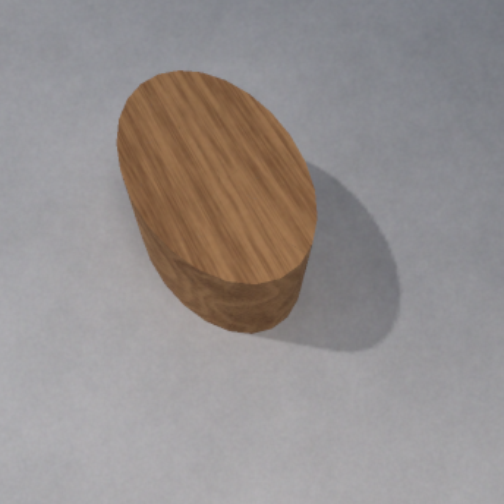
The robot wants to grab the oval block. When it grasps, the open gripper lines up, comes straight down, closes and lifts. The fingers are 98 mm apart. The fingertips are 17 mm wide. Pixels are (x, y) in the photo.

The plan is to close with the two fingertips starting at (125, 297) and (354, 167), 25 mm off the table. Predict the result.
It's held firmly, and lifts cleanly.
